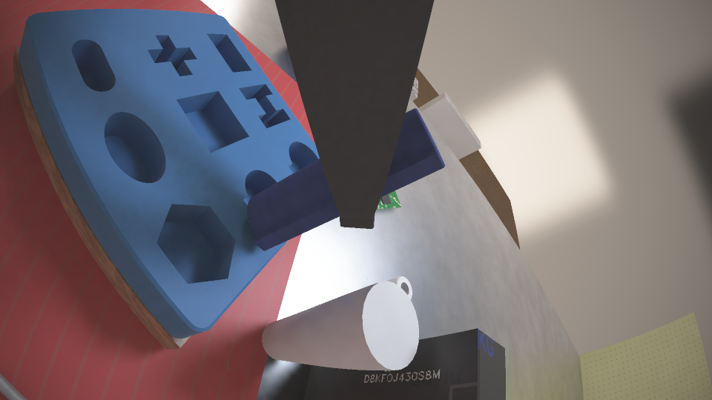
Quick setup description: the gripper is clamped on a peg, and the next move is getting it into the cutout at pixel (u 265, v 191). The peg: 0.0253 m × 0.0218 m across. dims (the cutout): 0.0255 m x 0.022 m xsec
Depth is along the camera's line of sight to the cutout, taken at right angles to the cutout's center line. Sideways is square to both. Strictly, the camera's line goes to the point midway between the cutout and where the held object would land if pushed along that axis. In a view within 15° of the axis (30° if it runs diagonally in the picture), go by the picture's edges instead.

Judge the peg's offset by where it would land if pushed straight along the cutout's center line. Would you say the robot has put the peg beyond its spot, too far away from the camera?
No
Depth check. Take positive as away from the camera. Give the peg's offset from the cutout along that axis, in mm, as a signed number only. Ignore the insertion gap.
-13.8
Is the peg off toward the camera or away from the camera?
toward the camera
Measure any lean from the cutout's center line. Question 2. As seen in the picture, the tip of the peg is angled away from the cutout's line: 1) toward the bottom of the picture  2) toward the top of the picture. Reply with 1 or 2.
2
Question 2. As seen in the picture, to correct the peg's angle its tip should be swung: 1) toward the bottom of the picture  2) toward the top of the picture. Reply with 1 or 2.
1
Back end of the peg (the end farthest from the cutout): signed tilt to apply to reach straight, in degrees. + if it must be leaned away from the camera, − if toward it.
-7°
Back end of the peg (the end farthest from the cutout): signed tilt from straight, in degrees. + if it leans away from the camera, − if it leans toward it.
7°
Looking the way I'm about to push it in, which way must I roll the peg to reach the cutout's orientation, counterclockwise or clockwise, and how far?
Clockwise, 22°.
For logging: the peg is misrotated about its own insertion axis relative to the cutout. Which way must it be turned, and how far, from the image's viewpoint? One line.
clockwise 22 degrees
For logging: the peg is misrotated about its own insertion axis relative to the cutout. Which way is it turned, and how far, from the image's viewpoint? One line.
counterclockwise 22 degrees
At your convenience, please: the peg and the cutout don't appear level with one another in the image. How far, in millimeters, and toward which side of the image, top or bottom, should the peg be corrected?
Toward the top, 10.0 mm
